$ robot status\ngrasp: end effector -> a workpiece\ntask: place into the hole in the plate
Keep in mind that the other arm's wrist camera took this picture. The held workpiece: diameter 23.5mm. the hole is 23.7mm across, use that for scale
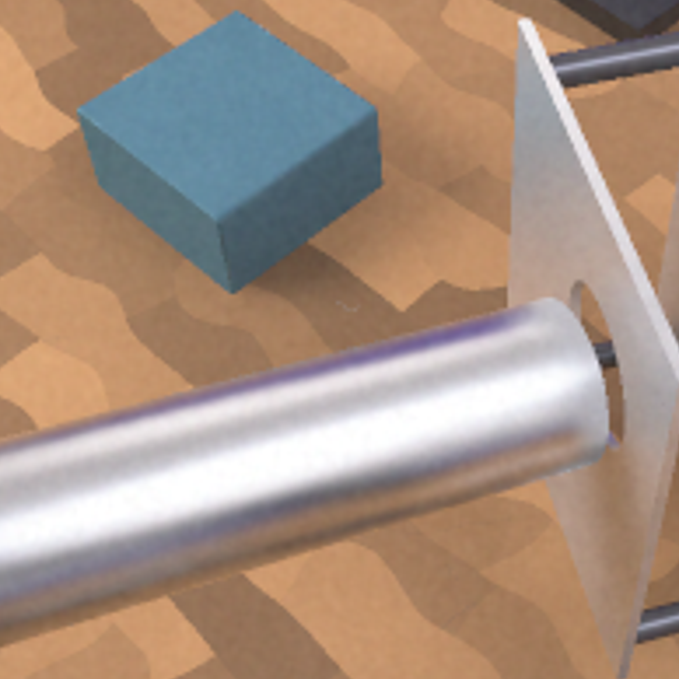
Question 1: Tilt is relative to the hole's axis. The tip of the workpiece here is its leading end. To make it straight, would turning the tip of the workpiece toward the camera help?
Yes
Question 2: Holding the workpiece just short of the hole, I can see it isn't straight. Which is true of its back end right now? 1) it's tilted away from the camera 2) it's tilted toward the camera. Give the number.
2
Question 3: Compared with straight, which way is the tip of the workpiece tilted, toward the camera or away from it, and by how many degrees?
Away from the camera, 10°
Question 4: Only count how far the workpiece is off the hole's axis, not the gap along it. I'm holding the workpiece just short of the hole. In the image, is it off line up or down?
down
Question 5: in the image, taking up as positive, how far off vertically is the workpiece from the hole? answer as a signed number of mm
-1 mm
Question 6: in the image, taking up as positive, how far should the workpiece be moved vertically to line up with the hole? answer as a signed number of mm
+1 mm
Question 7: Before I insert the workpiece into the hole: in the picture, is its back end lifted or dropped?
Dropped
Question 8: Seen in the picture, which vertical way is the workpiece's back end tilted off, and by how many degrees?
Down, 3°
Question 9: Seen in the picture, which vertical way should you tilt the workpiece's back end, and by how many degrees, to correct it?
Up, 3°
